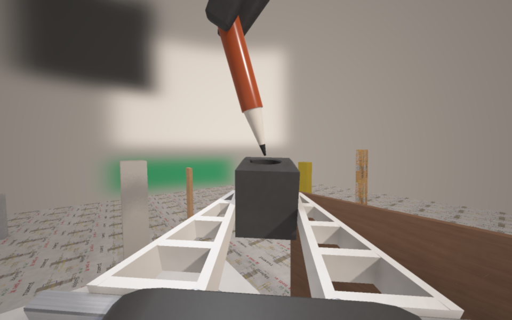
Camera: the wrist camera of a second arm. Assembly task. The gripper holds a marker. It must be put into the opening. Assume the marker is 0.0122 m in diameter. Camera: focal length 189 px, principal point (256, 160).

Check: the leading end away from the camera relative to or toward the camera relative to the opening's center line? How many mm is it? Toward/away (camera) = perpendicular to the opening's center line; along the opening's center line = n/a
Hard to tell from this view: probably between 6.0 mm toward and 8.0 mm away. A closer look or another angle would help.
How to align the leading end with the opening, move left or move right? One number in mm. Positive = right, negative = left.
0.2
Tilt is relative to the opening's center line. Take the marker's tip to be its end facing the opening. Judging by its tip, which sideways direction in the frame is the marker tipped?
Right
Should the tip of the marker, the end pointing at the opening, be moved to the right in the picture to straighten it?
No
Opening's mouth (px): (265, 161)
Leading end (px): (265, 155)
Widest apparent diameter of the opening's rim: 31 px
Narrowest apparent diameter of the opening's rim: 6 px
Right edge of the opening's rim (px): (280, 161)
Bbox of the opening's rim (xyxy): [249, 158, 280, 164]
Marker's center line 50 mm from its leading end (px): (240, 67)
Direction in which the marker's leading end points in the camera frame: [0.27, 0.95, 0.13]
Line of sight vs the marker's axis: 83°
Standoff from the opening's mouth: 3.8 mm
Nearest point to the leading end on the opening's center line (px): (265, 154)
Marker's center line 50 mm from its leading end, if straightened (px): (267, 62)
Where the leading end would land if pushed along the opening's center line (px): (264, 162)
